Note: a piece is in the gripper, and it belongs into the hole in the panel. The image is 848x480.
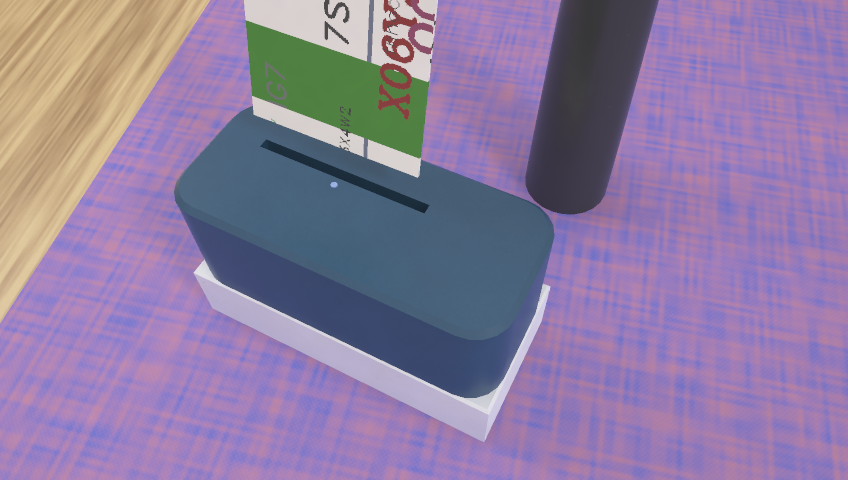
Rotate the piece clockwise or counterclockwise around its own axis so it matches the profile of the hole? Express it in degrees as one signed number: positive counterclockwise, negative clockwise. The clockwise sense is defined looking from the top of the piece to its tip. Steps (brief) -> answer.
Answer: Across its tip, its midline runs from (258, 116) to (413, 175)
Matched to the hole, that would run from (258, 116) to (413, 175)
So it's rolled about 0°
Final answer: 0
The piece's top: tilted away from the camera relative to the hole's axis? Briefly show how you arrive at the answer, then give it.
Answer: If it were straight, the piece would be seen about 43° from end-on
It's seen about 55° from end-on
Its top leans 55 - 43 = 12° away from the camera, so its tip points toward the camera
Final answer: Yes
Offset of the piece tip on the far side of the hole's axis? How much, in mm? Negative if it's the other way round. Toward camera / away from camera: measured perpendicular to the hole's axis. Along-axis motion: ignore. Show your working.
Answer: Tip at (333, 144), hole at (342, 174)
Gap along the axis ≈ 12.0 mm
Pushed straight in, it lands at (338, 172)
Its miss has a component of 3.3 px away from the camera
Scale that way ≈ 2.6 px/mm
Offset = 3.3 / 2.6 = 1.3 mm
Final answer: 1.3
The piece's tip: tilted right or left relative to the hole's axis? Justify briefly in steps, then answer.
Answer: Tip at (333, 144)
30 mm back along its center line: (333, 46)
If it were straight, that would be at (318, 62)
The difference has a component of 17.7 px right
At about 4.02 px/mm, that's 17.7 / 4.02 = 4.4 mm
Its top leans asin(4.4 / 30) = 8° that way, so its tip points left
Final answer: Left
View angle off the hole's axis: 40°
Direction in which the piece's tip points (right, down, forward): [-0.09, 0.73, 0.67]
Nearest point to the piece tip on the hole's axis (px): (337, 147)
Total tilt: 14°
